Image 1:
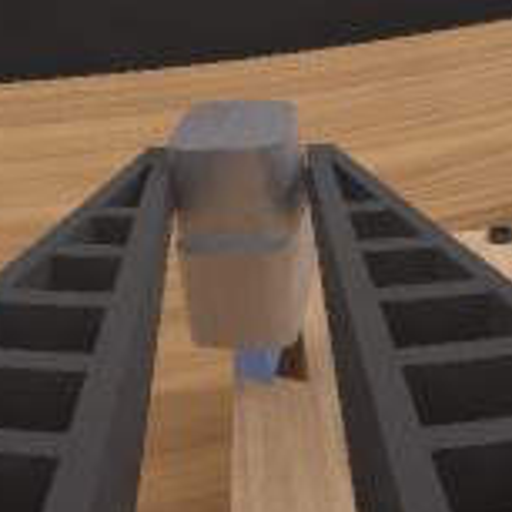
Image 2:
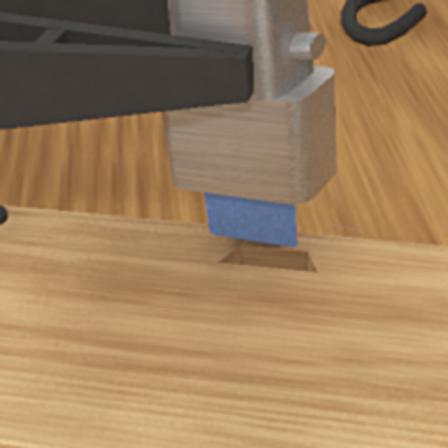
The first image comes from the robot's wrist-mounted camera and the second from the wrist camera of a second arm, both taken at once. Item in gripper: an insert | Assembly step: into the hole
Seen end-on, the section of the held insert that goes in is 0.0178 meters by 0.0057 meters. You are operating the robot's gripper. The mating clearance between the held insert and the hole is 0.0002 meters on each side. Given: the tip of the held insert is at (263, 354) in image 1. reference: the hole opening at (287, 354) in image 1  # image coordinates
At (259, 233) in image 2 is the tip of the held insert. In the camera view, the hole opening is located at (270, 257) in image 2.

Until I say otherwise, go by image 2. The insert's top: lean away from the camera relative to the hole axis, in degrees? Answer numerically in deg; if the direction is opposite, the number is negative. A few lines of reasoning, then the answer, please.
If it were straight, the insert would be seen about 57° from end-on
It's seen about 63° from end-on
Its top leans 63 - 57 = 6° farther from the camera, so its tip points closer to the camera
Answer: 6

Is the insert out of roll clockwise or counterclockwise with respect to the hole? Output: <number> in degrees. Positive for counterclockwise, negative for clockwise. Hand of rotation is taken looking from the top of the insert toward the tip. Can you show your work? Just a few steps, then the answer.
Across its tip, its midline runs from (220, 227) to (300, 240)
Matched to the hole, that would run from (217, 232) to (302, 235)
So it's rolled about 12° clockwise
Answer: -12

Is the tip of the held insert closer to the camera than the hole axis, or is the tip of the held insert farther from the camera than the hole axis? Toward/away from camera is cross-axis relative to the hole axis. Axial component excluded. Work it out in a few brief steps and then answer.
Image 2: tip at (259, 233), hole at (270, 257)
Image 1: tip at (263, 354), hole at (287, 354)
Let g be the gap along the axis, d the offset away from image 2's camera, and s the offset to the right in image 2
s ≈ -1.8 mm
In image 2 it looks 4.3 mm out along the axis: 0.82 g + 0.57 d = 4.3
In image 1 it looks -3.9 mm across the axis (right is positive): -0.95 d - 0.31 s = -3.9
Solving: g = 2.0 mm, d = 4.7 mm
Answer: farther
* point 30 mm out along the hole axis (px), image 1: (288, 195)
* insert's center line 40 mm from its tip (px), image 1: (235, 138)
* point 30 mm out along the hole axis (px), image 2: (262, 96)
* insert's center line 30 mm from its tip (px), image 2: (244, 63)
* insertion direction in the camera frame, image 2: [0.04, 0.69, 0.73]
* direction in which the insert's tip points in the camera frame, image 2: [0.07, 0.76, 0.65]
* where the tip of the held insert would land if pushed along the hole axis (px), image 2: (260, 243)
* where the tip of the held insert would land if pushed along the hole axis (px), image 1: (263, 364)

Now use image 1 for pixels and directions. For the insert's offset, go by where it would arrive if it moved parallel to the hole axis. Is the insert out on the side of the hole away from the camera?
No

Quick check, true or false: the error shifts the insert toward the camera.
True

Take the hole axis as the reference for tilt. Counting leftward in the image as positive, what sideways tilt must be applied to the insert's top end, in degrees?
-5°
